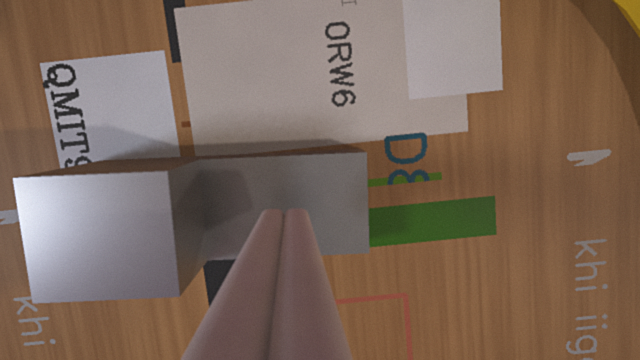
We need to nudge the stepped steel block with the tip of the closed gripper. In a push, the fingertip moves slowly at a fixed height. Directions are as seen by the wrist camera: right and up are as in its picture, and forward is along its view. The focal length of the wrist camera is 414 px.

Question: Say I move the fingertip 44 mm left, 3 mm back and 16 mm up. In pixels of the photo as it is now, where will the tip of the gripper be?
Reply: (136, 172)

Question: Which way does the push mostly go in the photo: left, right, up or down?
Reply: left

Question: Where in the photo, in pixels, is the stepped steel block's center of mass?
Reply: (187, 213)

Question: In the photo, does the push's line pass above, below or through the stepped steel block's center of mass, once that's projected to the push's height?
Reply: Above it

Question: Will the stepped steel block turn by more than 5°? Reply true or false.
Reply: true

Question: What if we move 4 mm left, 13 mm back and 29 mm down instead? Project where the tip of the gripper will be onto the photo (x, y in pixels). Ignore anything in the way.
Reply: (268, 338)
